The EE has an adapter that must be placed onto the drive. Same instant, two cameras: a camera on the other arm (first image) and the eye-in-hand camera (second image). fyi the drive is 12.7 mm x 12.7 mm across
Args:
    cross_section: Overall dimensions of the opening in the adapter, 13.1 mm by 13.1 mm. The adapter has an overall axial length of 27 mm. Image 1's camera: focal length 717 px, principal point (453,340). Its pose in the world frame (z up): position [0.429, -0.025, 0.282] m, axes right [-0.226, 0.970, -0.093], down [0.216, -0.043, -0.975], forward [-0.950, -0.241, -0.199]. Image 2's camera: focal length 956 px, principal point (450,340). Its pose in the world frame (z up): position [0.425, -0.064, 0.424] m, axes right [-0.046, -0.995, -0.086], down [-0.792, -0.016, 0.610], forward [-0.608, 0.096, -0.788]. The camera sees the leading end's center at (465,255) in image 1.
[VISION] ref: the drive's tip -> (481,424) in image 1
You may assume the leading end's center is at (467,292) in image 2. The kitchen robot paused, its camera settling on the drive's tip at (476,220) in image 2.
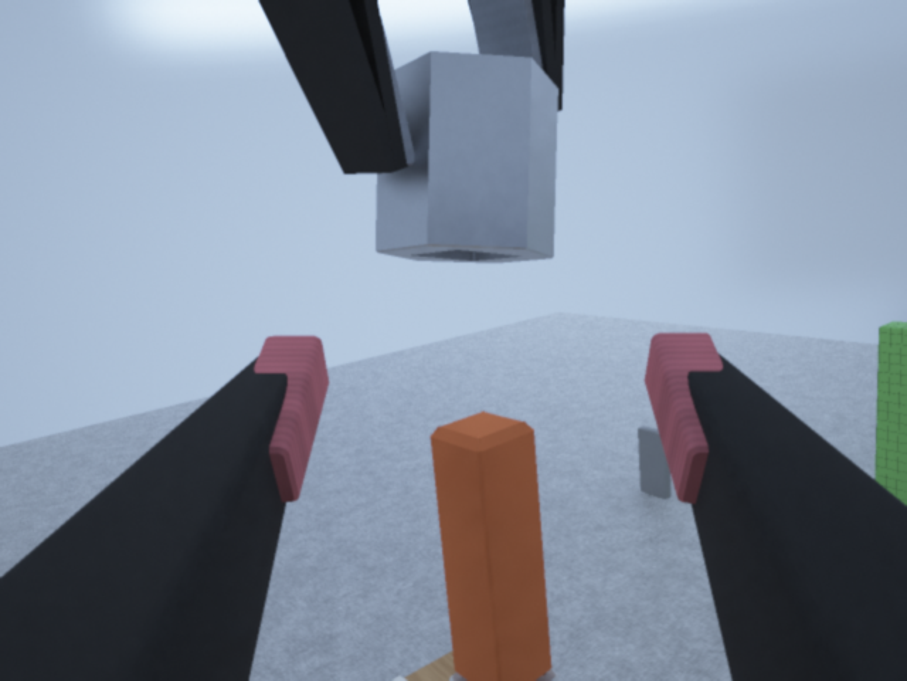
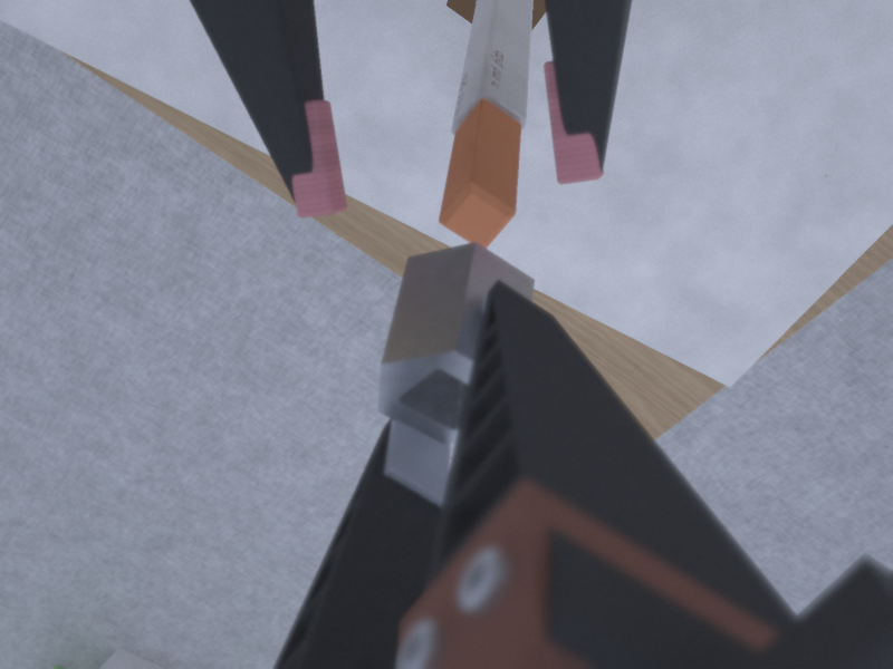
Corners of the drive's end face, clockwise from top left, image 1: (435,426), (483,410), (526,421), (478,439)
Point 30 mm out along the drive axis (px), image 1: (464,240)
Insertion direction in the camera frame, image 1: [0.09, 0.98, 0.20]
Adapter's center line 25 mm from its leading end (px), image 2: (448,393)
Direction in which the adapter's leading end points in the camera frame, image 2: [0.15, -0.75, 0.64]
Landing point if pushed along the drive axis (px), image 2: (476,220)
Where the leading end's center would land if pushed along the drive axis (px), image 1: (480,424)

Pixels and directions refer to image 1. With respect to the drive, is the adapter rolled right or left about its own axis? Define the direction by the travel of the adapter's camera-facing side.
Left

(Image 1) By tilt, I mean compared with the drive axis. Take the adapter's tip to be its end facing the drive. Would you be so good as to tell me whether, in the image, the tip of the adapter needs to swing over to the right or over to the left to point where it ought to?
It needs to swing 6° over to the right.

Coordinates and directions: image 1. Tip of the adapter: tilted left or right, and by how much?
Left by 6°

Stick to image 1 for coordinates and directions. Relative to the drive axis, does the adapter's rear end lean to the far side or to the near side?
Far side

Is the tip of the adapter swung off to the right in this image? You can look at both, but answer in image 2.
Yes.

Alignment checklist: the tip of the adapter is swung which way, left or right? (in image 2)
right
